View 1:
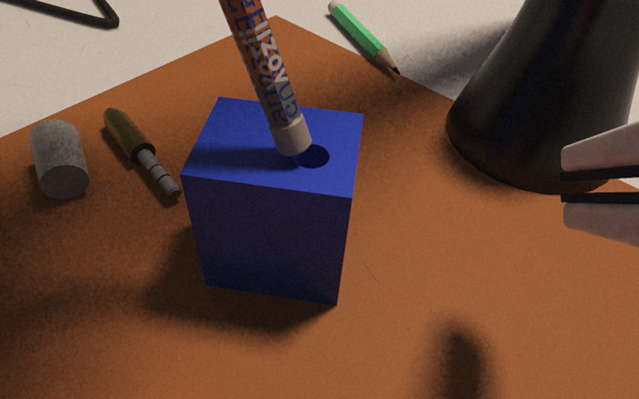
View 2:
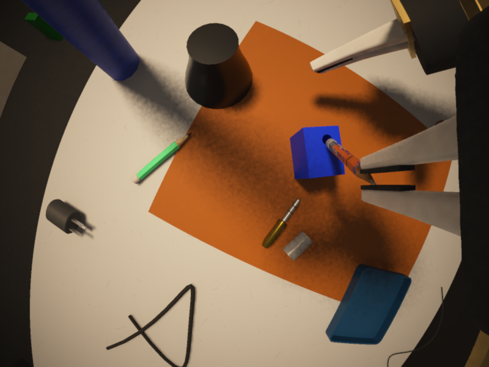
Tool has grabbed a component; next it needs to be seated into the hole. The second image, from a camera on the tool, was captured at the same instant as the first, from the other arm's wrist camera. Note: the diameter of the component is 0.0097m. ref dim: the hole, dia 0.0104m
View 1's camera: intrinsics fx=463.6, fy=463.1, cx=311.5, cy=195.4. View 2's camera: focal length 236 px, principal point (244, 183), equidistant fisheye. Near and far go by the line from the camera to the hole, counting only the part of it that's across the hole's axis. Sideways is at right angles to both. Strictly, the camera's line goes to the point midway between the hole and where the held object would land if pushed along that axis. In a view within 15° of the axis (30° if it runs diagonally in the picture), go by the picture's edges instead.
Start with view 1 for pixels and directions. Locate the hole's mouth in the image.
(311, 156)
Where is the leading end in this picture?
(296, 148)
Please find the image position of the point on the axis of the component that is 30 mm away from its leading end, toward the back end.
(255, 43)
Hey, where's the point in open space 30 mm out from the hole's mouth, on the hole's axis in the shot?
(315, 60)
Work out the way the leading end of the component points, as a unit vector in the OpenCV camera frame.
[0.30, 0.78, 0.54]
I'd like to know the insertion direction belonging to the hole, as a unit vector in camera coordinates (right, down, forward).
[-0.03, 0.68, 0.73]
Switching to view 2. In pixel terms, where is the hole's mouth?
(327, 139)
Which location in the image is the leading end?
(330, 143)
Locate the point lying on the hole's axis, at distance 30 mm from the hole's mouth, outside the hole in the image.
(340, 133)
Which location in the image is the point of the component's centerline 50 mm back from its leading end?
(348, 159)
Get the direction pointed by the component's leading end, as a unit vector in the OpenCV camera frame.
[0.08, -0.38, 0.92]
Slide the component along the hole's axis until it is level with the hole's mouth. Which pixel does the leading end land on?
(329, 144)
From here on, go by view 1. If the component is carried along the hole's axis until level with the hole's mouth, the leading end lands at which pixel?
(296, 157)
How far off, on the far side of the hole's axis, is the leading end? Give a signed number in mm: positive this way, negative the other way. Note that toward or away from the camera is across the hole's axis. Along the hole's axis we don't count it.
-0.6
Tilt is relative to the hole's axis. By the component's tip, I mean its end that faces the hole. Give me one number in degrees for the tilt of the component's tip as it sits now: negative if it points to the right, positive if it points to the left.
-20°
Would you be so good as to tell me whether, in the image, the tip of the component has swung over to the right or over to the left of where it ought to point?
It has swung 20° over to the right.
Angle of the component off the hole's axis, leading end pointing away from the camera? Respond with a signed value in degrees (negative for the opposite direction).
-12
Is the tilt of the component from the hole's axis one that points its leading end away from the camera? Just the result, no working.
no
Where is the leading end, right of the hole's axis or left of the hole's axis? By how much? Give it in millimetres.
left, 4.2 mm
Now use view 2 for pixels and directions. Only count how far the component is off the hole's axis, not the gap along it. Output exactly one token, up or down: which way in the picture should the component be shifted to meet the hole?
up
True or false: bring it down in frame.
False
